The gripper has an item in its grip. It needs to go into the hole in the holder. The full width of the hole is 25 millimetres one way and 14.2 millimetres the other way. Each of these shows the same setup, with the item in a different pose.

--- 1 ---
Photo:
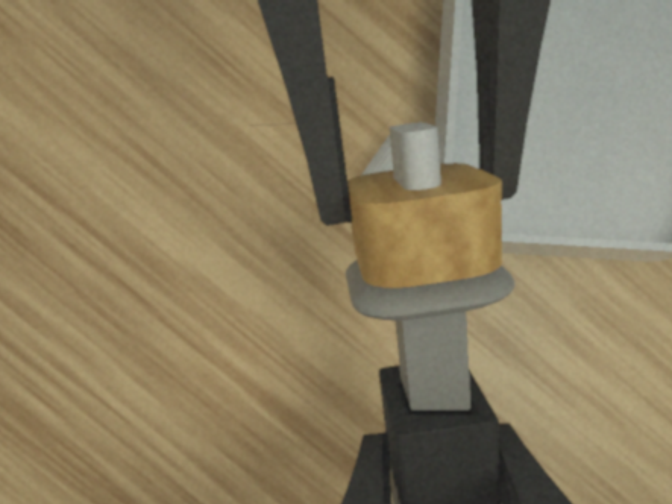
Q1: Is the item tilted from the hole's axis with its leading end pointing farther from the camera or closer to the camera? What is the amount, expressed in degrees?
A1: 0 degrees

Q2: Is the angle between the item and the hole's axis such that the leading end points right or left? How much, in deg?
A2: 0 degrees

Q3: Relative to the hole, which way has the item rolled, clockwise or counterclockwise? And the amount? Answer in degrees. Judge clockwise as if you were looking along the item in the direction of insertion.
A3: 0 degrees

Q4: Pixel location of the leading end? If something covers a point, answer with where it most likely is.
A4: (432, 390)

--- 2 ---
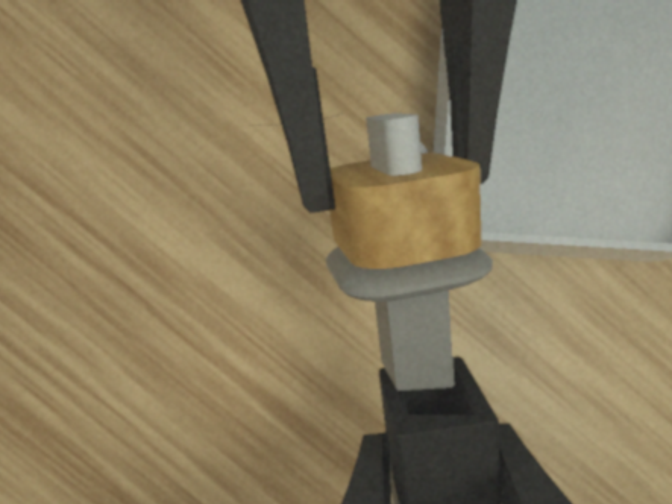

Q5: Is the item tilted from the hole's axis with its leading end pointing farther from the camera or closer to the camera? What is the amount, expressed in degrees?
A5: 0 degrees

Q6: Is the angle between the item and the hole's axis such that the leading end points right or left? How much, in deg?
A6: 0 degrees

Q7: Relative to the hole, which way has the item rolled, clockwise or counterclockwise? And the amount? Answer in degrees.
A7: counterclockwise, 7 degrees

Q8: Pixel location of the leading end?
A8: (413, 372)

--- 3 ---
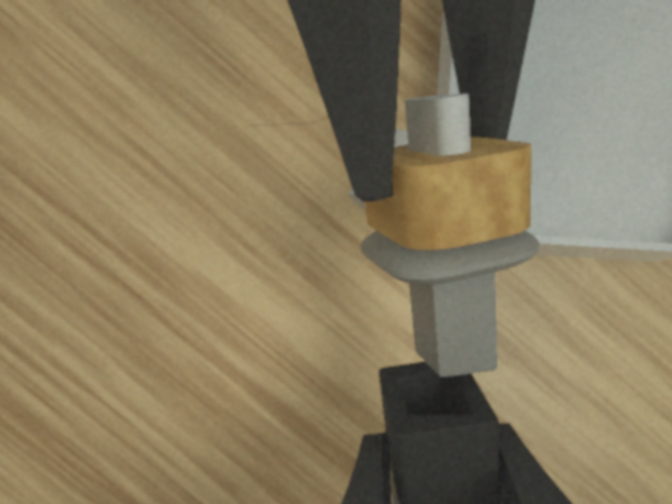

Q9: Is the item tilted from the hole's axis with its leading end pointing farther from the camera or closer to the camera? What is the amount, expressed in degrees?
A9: 0 degrees

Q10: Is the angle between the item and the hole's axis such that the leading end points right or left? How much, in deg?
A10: 0 degrees

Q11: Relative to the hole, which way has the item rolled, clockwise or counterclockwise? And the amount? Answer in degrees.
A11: counterclockwise, 12 degrees

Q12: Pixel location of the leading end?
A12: (450, 358)

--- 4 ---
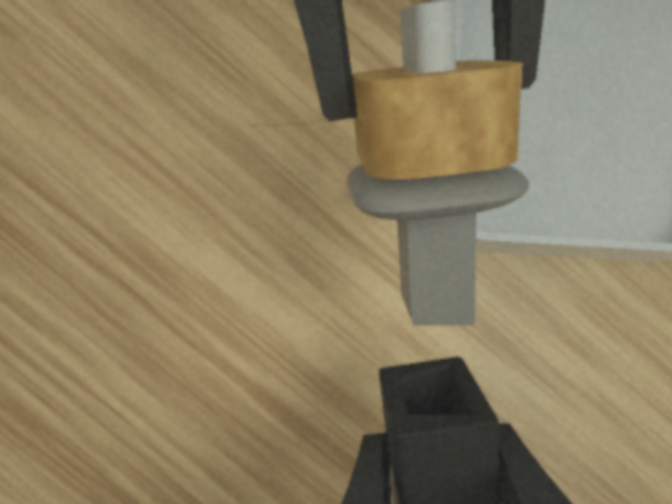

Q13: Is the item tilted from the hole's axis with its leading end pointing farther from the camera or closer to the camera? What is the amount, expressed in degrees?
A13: farther, 3 degrees

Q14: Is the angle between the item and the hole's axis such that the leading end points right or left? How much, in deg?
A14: left, 2 degrees

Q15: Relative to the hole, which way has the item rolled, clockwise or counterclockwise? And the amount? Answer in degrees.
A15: 0 degrees

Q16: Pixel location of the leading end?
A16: (434, 308)

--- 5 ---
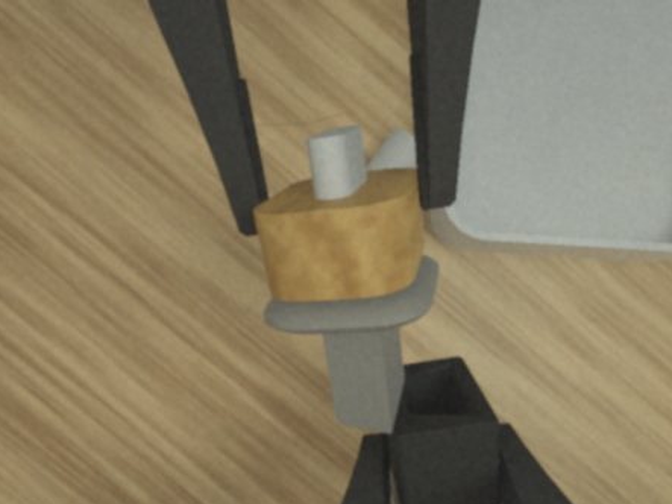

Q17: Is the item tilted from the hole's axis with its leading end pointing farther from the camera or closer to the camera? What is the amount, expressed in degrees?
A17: 0 degrees

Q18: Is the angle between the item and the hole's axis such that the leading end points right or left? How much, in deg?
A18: 0 degrees

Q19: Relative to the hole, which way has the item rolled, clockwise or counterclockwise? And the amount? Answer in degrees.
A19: clockwise, 15 degrees

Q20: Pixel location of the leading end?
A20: (371, 407)

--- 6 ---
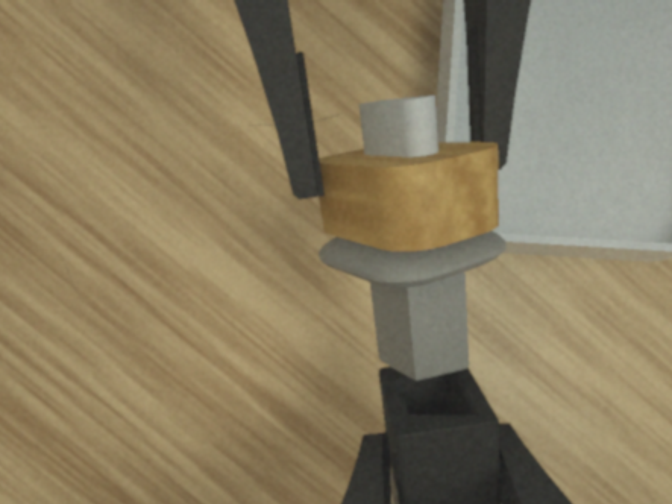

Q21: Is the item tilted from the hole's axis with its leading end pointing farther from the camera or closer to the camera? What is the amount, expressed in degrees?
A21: 0 degrees

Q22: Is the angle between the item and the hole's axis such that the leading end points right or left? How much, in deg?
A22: 0 degrees

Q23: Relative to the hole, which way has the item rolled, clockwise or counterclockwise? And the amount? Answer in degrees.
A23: counterclockwise, 27 degrees

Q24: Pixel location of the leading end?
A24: (417, 362)

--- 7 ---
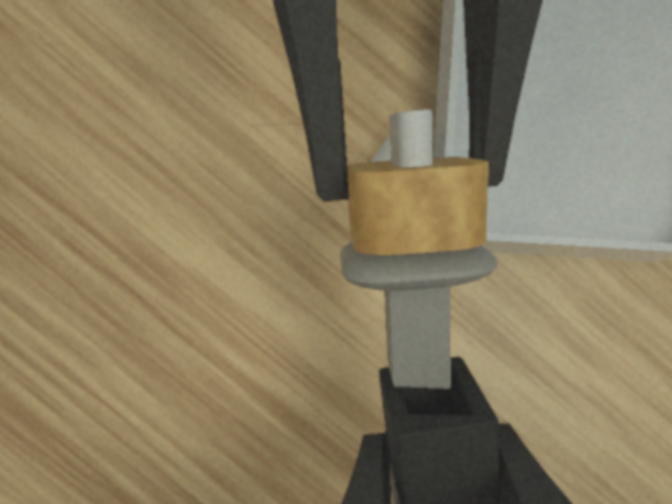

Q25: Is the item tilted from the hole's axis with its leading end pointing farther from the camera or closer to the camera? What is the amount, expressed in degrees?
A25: closer, 4 degrees

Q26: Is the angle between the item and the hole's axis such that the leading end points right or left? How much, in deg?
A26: left, 3 degrees

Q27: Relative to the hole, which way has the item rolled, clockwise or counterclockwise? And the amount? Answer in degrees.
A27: clockwise, 1 degree

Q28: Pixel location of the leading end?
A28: (415, 372)

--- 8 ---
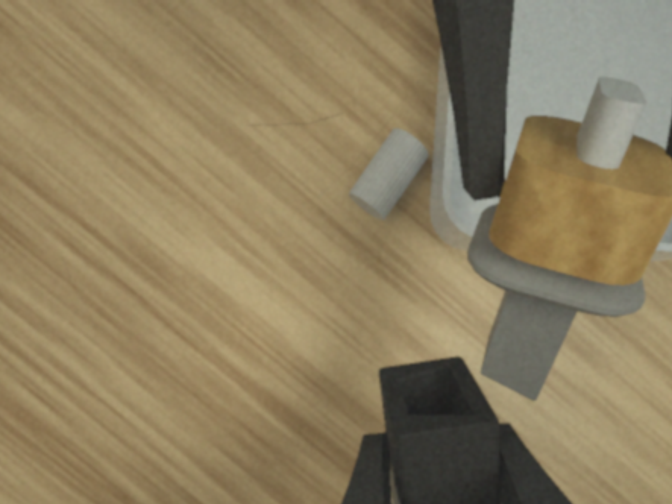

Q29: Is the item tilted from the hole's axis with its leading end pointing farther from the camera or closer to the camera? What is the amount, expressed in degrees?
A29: farther, 9 degrees

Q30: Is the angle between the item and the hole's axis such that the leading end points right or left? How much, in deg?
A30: left, 17 degrees

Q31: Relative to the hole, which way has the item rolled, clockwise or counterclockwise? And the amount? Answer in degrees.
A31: clockwise, 22 degrees

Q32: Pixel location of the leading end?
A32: (510, 364)
